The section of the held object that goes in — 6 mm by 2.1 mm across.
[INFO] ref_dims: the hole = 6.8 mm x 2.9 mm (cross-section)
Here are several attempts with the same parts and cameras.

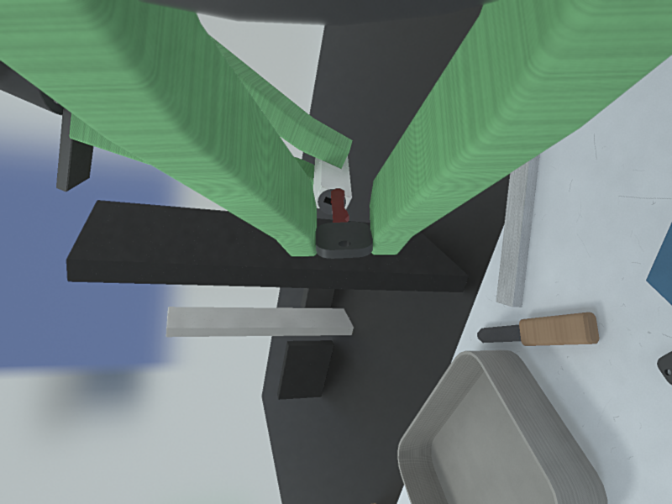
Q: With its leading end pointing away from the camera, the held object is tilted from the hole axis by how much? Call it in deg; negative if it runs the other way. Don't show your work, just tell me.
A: +2
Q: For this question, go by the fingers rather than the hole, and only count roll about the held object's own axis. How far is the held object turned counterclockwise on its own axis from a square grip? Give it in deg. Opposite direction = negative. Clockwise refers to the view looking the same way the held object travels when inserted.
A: 0
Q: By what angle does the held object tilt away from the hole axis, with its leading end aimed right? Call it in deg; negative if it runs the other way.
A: -2
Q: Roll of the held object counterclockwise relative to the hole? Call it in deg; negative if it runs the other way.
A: +25
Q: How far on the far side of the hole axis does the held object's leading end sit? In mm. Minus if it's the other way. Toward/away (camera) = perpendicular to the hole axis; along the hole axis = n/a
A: -5

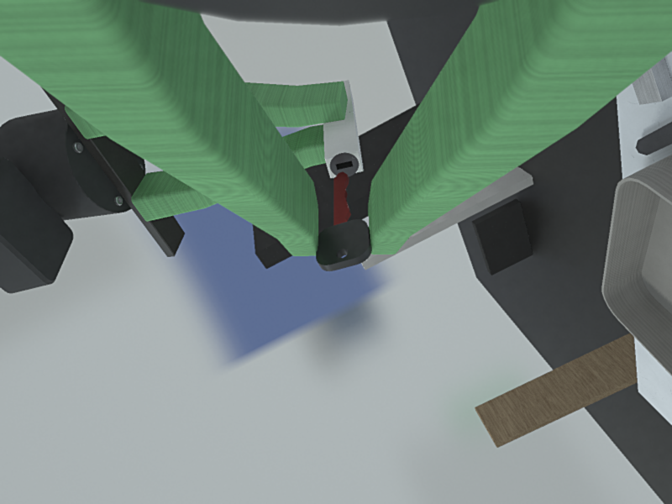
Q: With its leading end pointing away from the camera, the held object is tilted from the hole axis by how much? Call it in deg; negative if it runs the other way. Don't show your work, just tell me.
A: +1
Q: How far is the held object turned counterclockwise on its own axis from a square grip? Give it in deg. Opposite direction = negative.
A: +20
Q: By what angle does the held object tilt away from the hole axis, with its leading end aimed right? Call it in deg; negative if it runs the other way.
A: +2
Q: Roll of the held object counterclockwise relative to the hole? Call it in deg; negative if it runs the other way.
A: +8
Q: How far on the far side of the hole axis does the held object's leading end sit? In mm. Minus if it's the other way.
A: +1

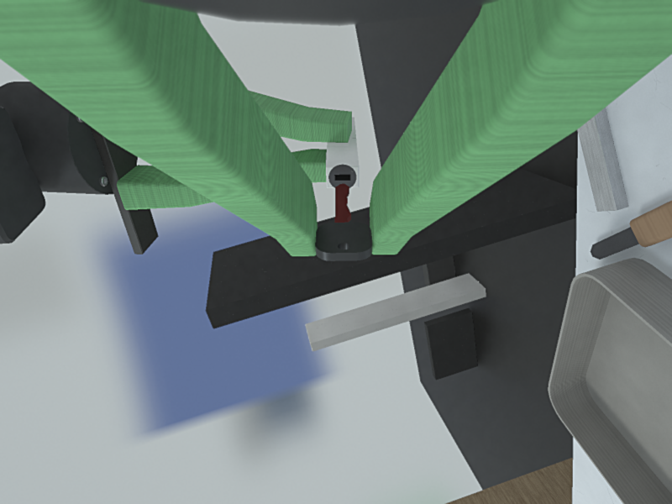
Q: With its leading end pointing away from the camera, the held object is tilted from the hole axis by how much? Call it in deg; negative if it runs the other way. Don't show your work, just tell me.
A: 0
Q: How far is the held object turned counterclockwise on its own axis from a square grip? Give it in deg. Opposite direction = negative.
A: 0
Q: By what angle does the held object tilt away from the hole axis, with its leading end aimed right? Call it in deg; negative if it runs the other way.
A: 0
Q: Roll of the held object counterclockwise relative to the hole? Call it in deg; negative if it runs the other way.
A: 0
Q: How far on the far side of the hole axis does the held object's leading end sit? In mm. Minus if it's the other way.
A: 0

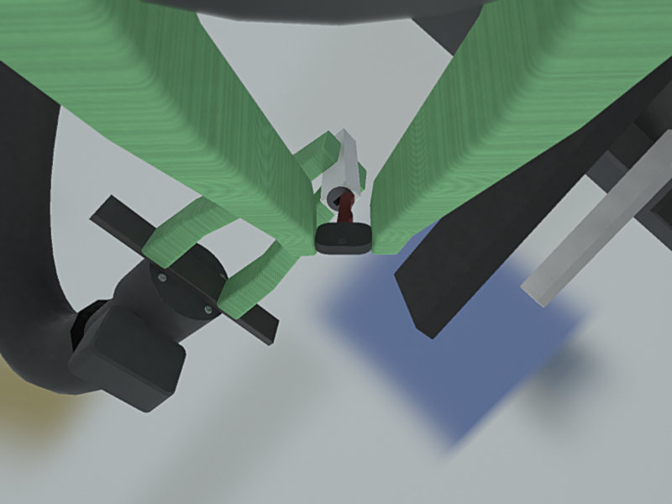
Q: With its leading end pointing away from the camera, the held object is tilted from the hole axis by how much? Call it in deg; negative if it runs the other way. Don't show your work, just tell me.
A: +7
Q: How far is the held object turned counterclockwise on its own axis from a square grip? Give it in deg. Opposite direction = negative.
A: 0
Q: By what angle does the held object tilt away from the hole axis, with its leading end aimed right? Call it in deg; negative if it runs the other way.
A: +3
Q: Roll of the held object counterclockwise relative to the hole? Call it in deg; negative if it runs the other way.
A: -41
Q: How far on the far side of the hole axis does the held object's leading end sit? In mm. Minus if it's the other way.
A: -3

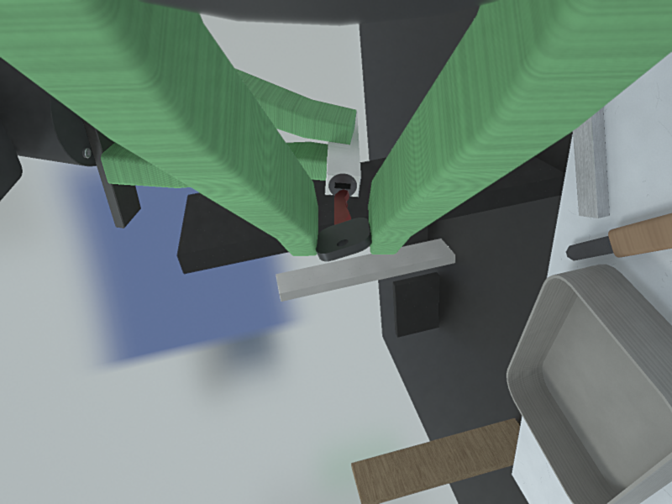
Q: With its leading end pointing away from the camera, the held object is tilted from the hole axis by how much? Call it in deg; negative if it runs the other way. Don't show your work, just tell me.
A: +11
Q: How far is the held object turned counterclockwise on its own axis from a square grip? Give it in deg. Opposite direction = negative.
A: +18
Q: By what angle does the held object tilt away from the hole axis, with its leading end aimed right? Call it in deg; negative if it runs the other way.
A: -1
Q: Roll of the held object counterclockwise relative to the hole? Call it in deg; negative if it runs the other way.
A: +25
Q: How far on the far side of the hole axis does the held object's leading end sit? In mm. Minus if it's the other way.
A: +2

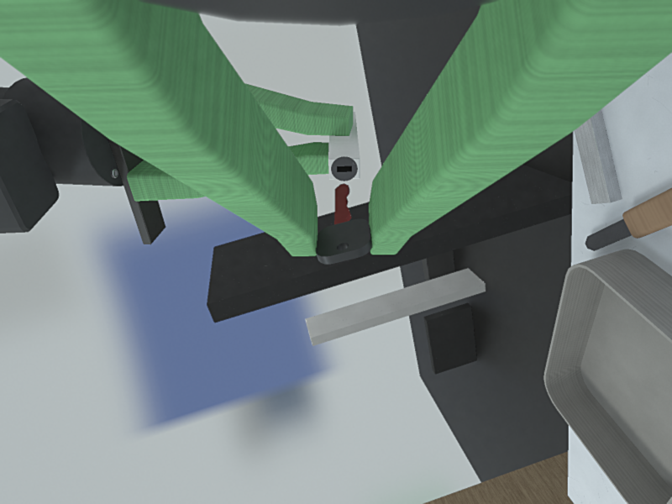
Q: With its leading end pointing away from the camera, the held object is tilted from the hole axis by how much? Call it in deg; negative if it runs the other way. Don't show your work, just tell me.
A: +1
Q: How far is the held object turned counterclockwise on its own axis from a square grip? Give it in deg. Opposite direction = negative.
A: +15
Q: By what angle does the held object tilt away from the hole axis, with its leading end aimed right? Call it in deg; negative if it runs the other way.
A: 0
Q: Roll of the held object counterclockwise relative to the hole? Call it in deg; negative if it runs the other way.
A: +15
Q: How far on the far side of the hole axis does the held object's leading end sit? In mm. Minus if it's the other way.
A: -1

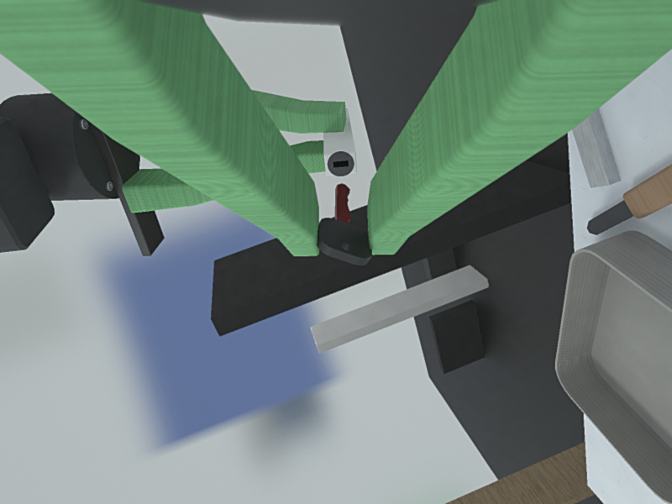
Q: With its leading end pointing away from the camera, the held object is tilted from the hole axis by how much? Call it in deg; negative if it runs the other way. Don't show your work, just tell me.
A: 0
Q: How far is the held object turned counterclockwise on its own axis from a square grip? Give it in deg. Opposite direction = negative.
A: -23
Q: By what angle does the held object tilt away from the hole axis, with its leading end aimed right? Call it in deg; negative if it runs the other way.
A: +2
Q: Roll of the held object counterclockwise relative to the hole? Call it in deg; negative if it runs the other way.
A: -27
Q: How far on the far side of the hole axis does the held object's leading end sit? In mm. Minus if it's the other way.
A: +2

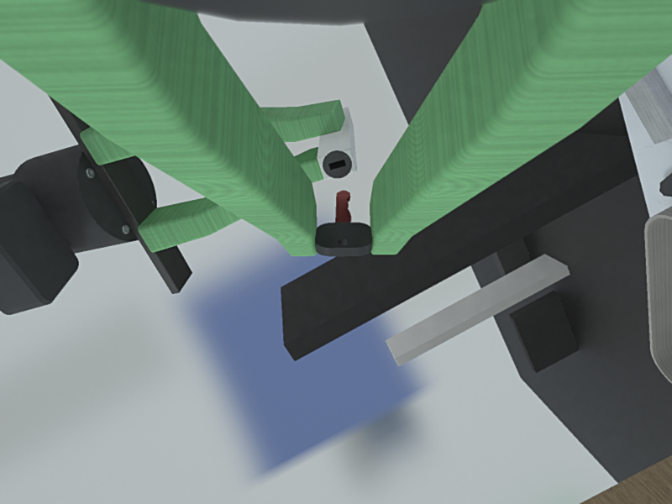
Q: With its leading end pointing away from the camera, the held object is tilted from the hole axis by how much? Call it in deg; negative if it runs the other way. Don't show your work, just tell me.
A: +3
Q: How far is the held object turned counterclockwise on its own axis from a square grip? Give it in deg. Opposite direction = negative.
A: 0
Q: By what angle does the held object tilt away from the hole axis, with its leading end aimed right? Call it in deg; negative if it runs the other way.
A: 0
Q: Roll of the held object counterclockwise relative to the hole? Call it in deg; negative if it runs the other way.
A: -15
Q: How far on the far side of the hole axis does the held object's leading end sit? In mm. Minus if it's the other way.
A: +11
